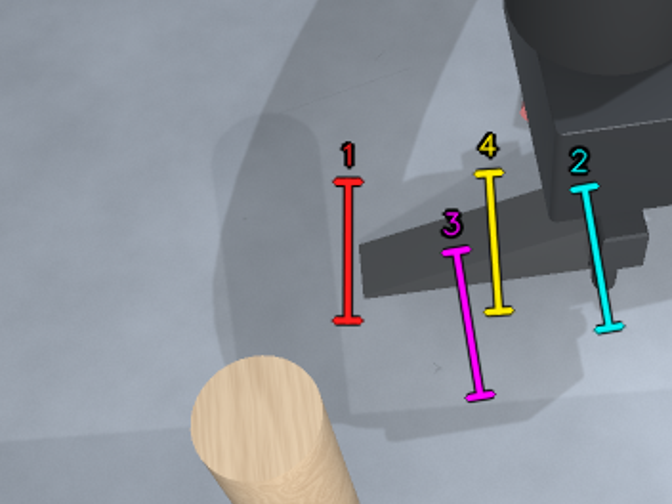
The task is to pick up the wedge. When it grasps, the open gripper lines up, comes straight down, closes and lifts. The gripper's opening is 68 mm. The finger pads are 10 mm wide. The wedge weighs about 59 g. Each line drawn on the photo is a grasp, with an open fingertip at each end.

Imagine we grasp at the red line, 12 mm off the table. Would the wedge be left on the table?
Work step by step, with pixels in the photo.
Open fingertips: (348, 181) and (347, 320)
Way in: clear.
Between the pads: nothing. They close 9 mm short of it.
Answer: Yes.
